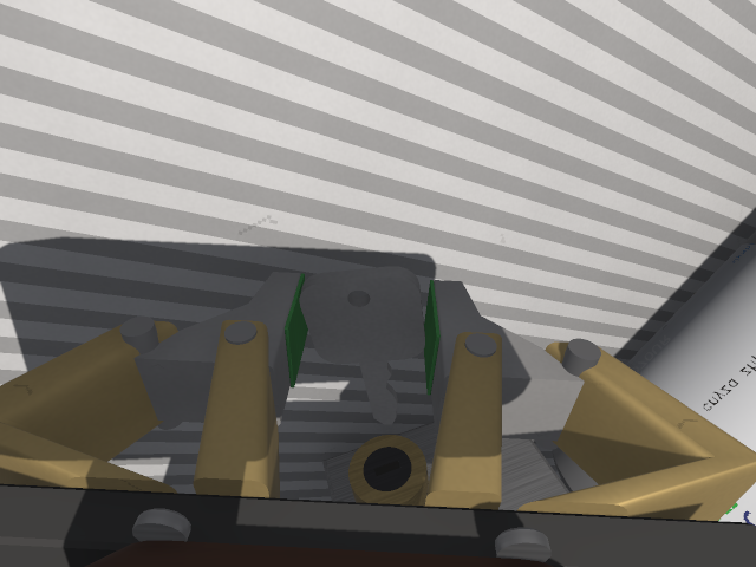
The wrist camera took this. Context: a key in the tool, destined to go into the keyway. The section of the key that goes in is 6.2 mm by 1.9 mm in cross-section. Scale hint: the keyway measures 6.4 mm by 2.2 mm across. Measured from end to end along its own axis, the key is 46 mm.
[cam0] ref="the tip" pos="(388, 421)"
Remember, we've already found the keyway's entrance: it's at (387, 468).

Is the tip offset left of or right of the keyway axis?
right
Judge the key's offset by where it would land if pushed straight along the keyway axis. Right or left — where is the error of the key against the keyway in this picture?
Right
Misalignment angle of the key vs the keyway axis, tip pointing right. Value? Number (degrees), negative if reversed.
1.4
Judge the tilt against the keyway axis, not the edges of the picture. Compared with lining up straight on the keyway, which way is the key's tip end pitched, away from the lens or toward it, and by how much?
Away from the lens, 5.5°
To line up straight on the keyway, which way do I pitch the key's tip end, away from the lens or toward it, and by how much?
Toward the lens, 5.5°
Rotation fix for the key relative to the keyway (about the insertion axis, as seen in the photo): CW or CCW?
CCW
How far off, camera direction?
4 mm too far from the camera.
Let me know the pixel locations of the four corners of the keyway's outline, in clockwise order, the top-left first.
(373, 468), (398, 460), (400, 467), (376, 476)
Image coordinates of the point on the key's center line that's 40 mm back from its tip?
(360, 298)
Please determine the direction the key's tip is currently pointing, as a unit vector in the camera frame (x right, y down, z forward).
[0.14, 0.76, 0.64]
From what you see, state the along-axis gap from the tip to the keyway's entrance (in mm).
13 mm
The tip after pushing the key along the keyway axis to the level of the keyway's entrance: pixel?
(394, 452)
